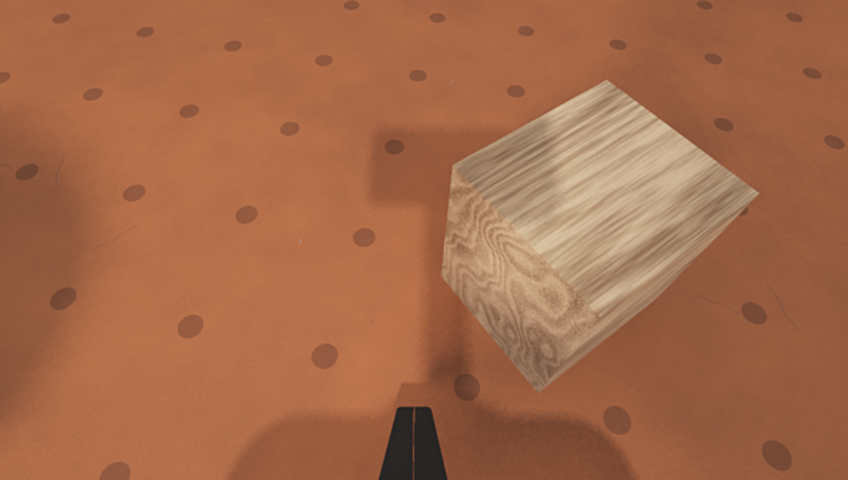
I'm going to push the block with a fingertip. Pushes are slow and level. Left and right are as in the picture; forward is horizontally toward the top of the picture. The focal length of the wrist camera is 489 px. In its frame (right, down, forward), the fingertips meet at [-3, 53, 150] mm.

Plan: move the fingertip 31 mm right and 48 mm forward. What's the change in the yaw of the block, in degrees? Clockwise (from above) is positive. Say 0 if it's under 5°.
13
